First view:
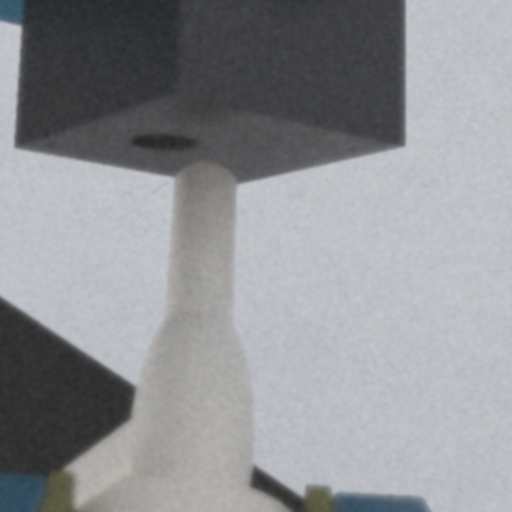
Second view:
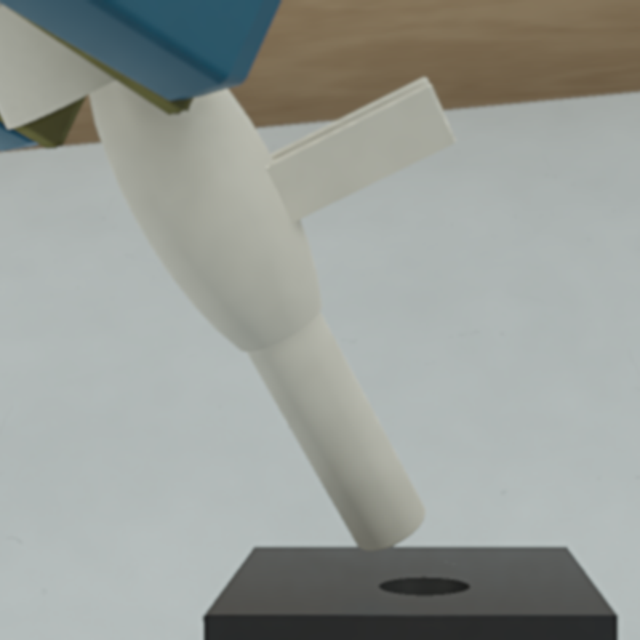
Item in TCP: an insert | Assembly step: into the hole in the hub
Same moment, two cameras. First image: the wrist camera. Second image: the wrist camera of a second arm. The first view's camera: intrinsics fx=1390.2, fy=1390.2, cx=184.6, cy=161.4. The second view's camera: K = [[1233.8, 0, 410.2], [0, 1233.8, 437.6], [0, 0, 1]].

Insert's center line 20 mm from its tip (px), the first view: [193, 428]
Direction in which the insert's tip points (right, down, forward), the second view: [0.43, 0.81, 0.40]
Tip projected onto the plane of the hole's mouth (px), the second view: [391, 577]
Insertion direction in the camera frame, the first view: [0.03, -0.98, 0.22]
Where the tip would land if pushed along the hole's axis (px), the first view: [206, 143]
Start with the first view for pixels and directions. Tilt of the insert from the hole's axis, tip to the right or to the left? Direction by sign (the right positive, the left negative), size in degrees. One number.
1
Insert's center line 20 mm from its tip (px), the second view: [211, 202]
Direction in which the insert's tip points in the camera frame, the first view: [0.05, -0.70, 0.71]
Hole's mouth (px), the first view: [164, 142]
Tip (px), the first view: [205, 183]
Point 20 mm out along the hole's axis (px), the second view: [424, 203]
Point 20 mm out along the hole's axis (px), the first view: [153, 438]
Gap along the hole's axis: 3 mm
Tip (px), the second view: [391, 527]
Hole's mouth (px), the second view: [424, 586]
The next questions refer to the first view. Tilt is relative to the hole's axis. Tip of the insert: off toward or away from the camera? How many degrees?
Away, 33°
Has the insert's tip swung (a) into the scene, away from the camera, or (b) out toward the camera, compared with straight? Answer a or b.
a
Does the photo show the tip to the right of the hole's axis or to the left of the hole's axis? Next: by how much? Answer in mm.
Right, 3 mm
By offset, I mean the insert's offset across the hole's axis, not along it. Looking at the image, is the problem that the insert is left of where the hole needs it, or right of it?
It's right of it.
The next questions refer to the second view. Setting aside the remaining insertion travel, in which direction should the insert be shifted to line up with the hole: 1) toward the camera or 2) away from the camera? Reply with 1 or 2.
1
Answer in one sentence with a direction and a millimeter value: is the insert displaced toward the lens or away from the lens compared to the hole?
It is displaced 2 mm away from the lens.
